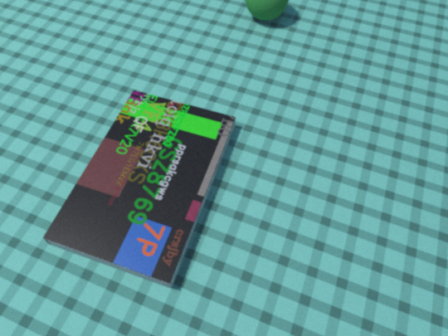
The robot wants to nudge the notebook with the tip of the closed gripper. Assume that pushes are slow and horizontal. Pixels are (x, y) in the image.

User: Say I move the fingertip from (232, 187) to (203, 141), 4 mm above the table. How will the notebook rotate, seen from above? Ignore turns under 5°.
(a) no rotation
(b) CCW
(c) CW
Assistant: b
